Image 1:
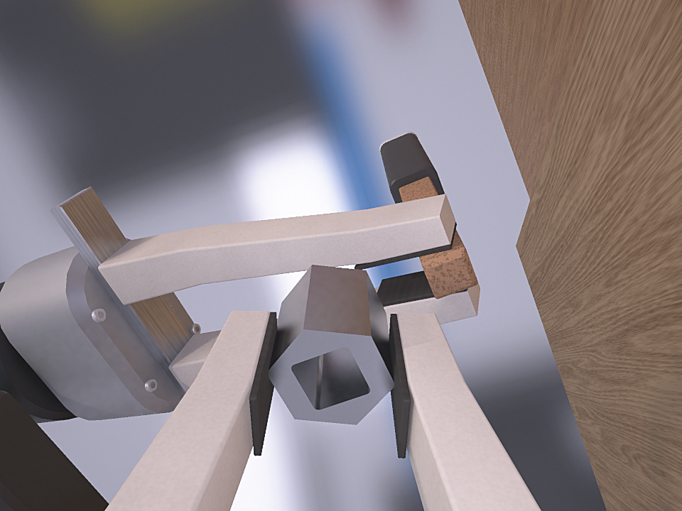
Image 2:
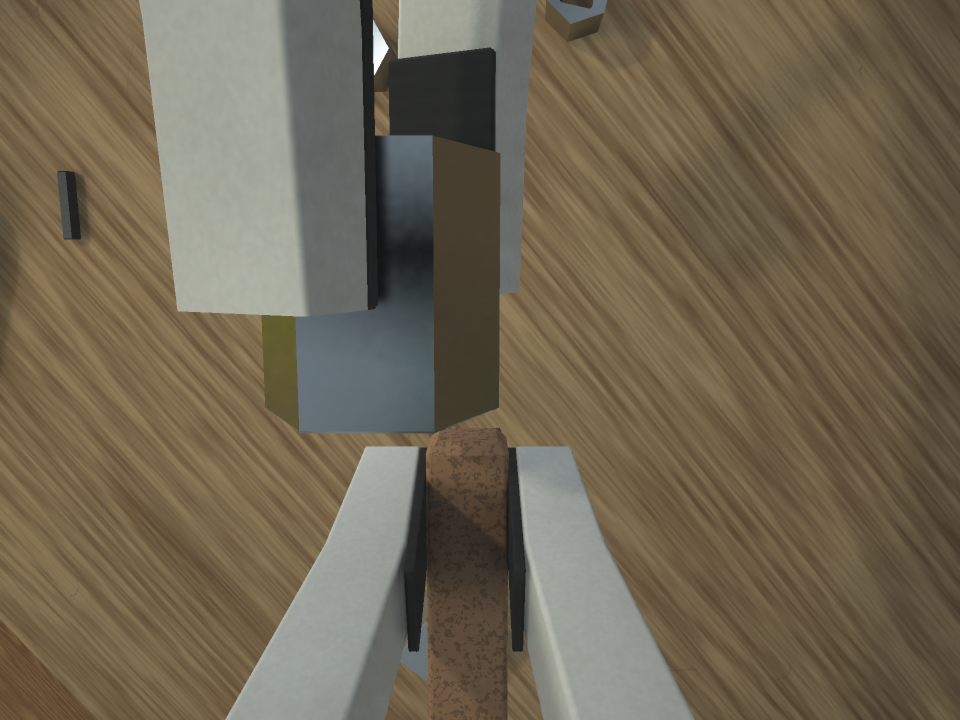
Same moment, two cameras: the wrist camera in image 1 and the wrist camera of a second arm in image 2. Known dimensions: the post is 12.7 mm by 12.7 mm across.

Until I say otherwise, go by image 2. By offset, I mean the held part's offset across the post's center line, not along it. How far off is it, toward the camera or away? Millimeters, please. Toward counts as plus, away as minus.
+30 mm

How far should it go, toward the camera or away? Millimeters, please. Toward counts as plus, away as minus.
-30 mm

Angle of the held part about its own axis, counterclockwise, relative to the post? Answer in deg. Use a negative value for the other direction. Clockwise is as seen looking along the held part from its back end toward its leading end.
0
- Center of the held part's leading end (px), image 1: [334, 307]
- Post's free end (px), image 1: [451, 276]
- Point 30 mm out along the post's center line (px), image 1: [476, 339]
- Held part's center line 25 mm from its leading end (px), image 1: [331, 367]
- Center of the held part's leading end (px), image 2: [382, 410]
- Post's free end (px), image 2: [467, 434]
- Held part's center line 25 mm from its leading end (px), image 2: [378, 190]
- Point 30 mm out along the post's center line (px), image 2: [467, 244]
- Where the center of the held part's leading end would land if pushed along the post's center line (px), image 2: [383, 495]
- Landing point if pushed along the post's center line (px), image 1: [334, 287]
